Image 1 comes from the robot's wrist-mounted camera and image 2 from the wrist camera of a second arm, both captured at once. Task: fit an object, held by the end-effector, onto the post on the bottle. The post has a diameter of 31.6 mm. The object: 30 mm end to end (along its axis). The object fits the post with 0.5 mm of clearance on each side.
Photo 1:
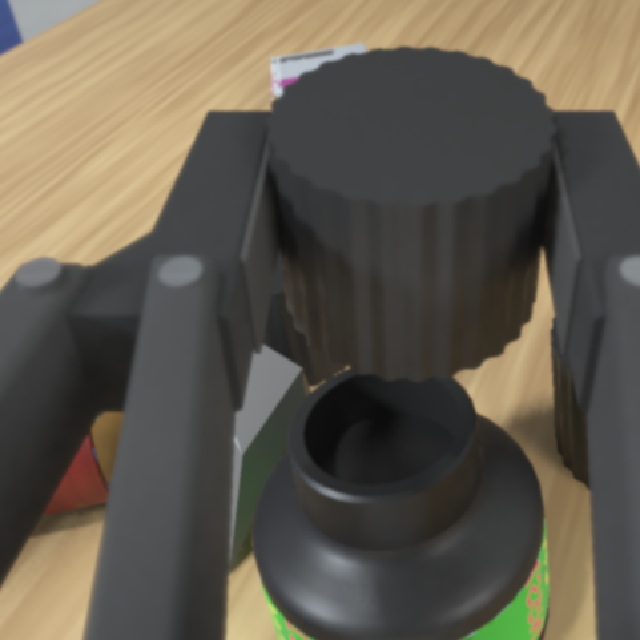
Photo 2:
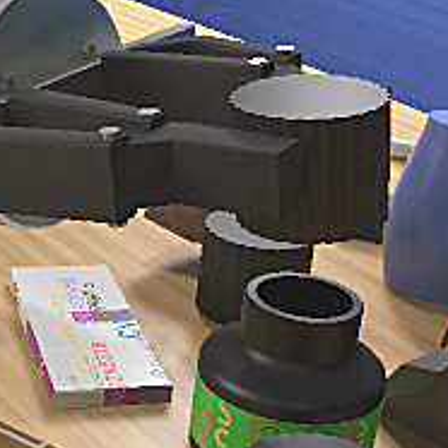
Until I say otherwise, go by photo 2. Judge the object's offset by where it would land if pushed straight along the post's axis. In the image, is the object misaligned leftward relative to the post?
Yes
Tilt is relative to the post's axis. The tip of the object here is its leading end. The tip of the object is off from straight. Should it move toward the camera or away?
toward
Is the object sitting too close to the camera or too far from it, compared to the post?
Too close
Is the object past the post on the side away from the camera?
No
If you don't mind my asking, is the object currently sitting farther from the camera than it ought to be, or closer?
closer
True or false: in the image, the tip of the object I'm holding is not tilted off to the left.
True
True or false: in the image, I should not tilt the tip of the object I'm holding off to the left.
False
